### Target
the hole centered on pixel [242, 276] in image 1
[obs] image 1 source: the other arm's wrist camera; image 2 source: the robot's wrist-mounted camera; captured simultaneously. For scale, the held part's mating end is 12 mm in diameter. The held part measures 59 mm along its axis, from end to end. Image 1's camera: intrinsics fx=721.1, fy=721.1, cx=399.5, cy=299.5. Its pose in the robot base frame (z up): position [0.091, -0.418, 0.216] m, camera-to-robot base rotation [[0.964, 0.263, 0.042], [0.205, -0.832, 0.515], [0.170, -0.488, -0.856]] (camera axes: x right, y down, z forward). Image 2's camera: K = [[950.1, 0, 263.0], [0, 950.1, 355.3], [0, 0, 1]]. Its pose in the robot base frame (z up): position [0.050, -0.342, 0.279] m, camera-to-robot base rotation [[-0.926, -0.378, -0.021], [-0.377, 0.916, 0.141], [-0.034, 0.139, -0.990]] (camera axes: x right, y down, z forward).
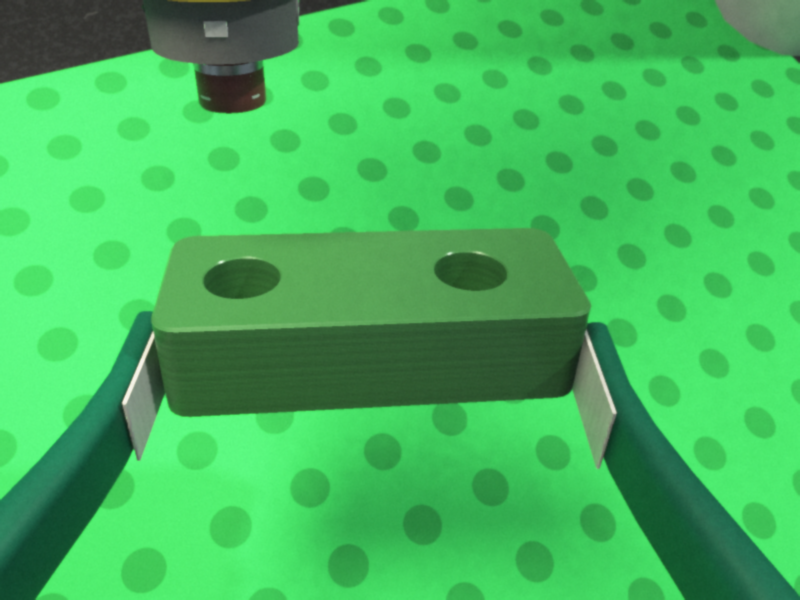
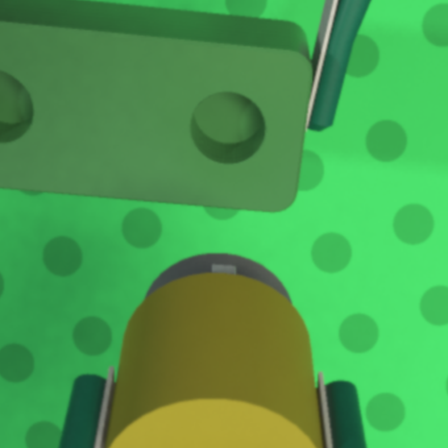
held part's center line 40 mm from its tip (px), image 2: (214, 438)
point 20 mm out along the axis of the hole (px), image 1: (231, 174)
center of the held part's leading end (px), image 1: (233, 103)
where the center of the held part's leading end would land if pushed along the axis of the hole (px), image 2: (223, 217)
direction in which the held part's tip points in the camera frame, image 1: [-0.02, 0.83, 0.55]
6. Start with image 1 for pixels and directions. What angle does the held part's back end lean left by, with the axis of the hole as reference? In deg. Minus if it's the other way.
1
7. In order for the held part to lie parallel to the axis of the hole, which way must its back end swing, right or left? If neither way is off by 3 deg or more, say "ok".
ok
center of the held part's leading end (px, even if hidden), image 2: (218, 285)
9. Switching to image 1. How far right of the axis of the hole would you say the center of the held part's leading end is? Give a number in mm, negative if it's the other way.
1.4
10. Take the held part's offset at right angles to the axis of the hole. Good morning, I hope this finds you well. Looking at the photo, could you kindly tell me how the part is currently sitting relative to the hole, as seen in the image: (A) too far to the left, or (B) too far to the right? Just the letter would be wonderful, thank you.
B
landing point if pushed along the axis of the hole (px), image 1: (245, 228)
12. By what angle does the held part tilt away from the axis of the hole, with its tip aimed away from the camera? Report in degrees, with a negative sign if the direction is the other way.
-1
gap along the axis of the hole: 25.9 mm
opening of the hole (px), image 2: (227, 129)
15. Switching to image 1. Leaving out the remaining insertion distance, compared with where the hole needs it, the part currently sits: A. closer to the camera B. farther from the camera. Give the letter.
B
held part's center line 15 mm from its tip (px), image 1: (223, 15)
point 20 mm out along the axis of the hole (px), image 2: (224, 174)
